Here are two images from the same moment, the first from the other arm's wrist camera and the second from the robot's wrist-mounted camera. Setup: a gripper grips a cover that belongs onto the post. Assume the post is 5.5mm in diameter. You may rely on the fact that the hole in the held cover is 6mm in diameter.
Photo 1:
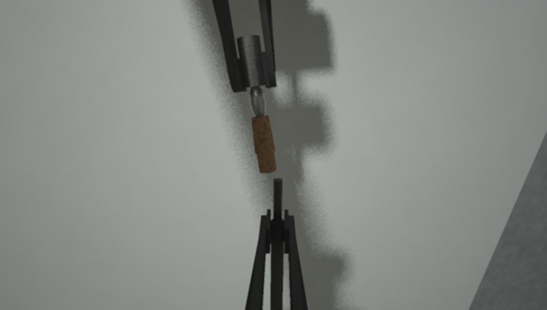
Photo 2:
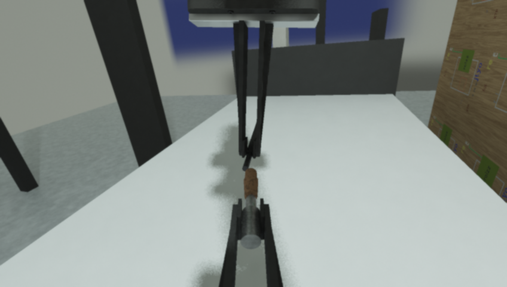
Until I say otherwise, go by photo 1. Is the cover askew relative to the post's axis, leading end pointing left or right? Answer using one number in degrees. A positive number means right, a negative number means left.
8
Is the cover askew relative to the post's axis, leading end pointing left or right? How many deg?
Right, 8°
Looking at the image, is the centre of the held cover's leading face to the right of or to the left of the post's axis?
Left
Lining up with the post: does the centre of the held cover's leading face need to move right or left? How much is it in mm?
Right, 6 mm
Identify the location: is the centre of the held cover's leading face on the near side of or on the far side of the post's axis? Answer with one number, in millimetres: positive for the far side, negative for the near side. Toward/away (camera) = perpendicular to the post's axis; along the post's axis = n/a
0
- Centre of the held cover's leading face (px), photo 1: (268, 170)
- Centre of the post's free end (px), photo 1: (277, 179)
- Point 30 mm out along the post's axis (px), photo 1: (278, 129)
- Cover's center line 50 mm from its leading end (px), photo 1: (254, 82)
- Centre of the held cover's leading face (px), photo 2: (251, 172)
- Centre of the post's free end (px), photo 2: (245, 168)
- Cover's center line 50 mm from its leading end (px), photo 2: (251, 214)
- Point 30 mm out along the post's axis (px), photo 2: (238, 189)
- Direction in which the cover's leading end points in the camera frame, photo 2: [-0.03, -0.45, 0.89]
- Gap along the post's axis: 5 mm
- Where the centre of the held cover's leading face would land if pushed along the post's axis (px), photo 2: (251, 169)
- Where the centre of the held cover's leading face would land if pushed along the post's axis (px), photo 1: (268, 179)
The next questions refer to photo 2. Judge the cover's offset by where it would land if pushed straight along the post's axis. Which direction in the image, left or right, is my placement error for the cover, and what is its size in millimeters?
Right, 6 mm
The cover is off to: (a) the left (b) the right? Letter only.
b
